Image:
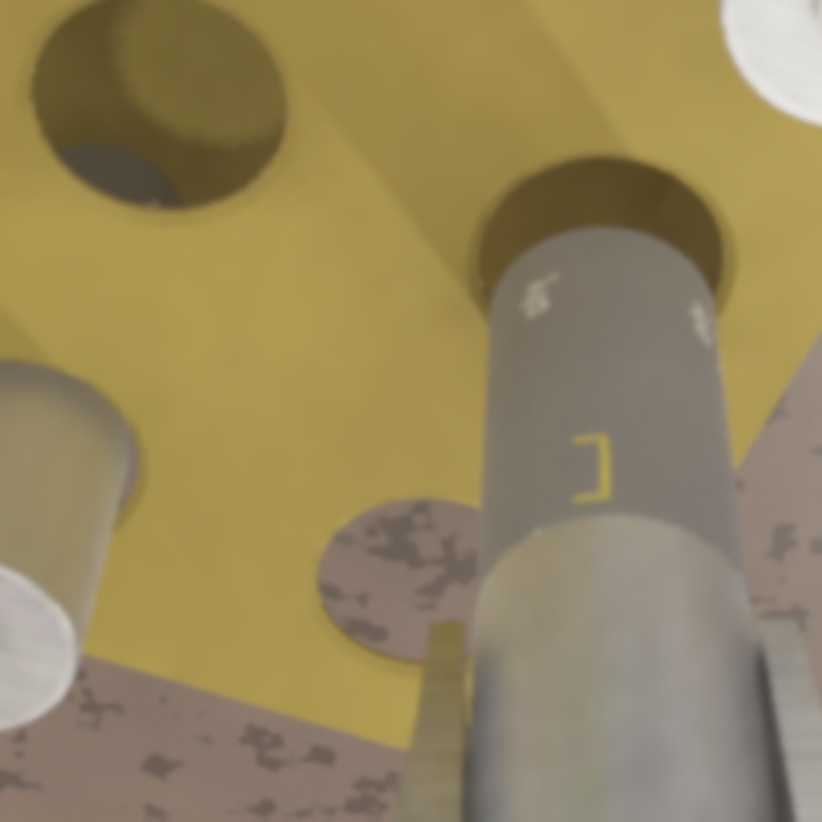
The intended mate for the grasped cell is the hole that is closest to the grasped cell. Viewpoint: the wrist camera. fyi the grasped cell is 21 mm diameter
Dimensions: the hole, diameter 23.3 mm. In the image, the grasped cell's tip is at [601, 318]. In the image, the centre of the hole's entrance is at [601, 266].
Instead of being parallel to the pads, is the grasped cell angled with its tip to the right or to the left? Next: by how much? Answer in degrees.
2° right
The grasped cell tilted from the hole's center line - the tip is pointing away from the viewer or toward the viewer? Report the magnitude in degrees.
0°
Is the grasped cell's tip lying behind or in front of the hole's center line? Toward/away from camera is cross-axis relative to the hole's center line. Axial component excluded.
behind
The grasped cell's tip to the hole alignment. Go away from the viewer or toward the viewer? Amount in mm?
4 mm toward
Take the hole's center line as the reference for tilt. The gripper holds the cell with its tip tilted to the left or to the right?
The tip is tilted to the right.
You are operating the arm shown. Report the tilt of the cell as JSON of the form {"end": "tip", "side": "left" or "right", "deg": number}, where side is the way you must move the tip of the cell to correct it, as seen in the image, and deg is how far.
{"end": "tip", "side": "left", "deg": 2}
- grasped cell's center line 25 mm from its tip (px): [608, 499]
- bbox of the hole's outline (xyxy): [478, 161, 724, 366]
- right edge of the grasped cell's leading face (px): [714, 312]
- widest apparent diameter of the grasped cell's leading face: 224 px
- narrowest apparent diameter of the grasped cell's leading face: 182 px
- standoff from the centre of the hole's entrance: 3 mm
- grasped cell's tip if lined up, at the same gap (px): [603, 286]
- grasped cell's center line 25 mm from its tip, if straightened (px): [616, 499]
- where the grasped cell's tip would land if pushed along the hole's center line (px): [600, 298]
